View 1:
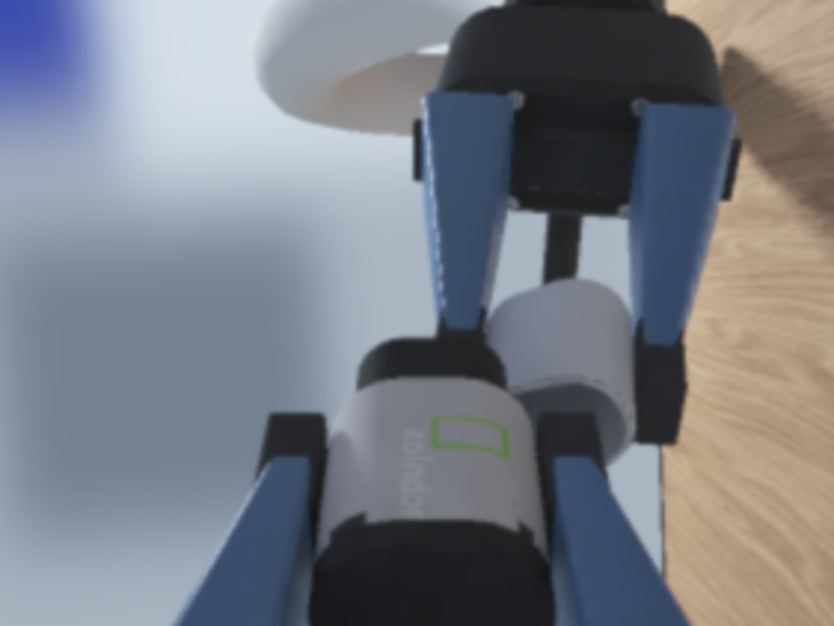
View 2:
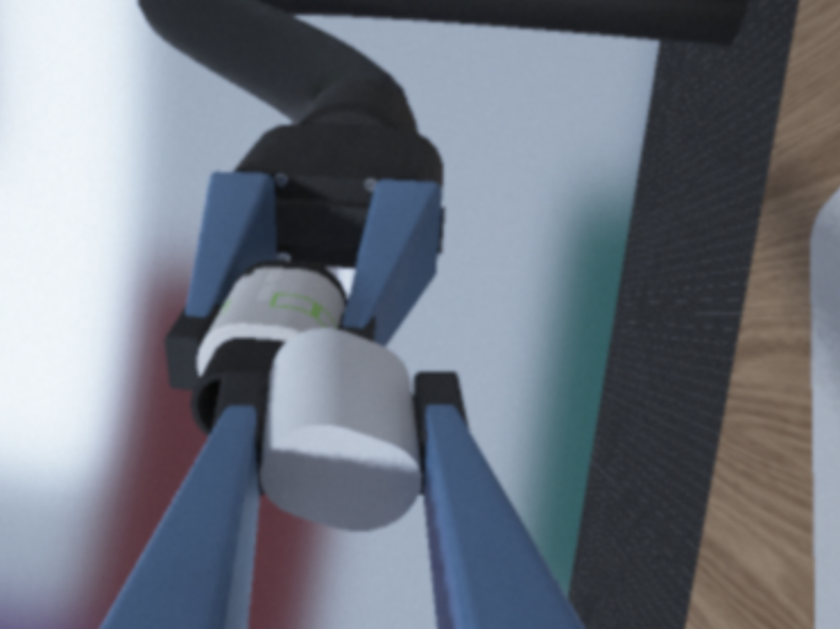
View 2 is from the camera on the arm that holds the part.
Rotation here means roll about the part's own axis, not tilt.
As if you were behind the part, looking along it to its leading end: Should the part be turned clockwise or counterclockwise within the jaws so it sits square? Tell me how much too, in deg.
counterclockwise, 24.7°
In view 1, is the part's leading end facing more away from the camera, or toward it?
toward
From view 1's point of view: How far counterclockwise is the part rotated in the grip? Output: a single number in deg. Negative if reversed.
24.7
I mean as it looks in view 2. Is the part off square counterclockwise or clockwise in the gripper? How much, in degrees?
clockwise, 24.7°
